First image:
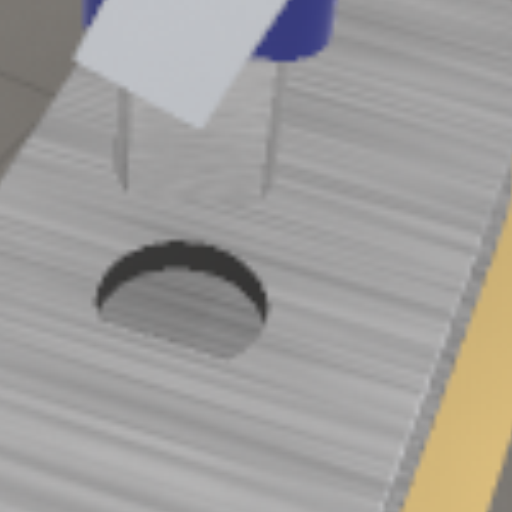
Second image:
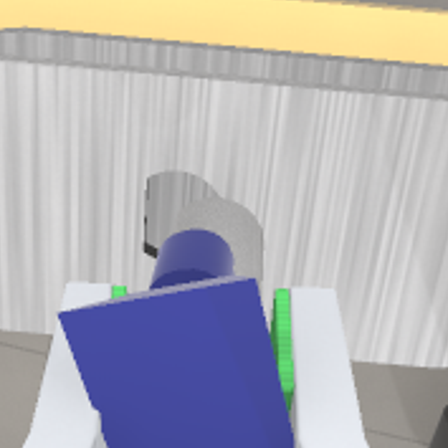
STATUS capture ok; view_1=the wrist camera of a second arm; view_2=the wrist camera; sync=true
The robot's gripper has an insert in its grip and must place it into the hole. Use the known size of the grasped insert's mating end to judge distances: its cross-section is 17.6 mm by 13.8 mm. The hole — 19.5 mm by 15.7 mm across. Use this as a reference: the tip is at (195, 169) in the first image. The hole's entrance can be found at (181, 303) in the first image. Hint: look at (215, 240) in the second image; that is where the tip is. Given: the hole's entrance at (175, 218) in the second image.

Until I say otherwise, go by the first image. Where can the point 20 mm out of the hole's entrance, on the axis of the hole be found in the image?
(190, 174)
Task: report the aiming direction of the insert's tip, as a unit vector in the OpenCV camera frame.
[-0.06, 0.62, 0.78]
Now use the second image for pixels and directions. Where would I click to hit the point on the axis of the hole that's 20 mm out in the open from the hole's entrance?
(168, 264)
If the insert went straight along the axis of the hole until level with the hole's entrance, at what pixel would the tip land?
(217, 212)
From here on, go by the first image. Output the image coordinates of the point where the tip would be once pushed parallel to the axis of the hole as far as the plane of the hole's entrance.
(189, 251)
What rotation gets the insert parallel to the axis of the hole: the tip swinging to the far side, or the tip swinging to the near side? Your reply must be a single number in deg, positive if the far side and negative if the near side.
-2.4
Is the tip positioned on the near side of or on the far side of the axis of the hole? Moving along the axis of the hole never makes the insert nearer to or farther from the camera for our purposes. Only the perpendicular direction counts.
far side
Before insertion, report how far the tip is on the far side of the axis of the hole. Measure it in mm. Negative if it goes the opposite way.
8
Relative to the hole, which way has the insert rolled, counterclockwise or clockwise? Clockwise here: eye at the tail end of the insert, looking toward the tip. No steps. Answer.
counterclockwise
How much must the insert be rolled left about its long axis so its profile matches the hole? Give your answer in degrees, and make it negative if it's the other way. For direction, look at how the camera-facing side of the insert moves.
18.2
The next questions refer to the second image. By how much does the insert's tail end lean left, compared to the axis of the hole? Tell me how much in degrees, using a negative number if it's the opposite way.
2.1
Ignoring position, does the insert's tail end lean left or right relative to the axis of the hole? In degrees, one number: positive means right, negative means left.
-2.1
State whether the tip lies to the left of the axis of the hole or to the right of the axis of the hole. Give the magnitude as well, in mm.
right, 8 mm
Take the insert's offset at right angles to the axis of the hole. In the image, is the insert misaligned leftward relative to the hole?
No
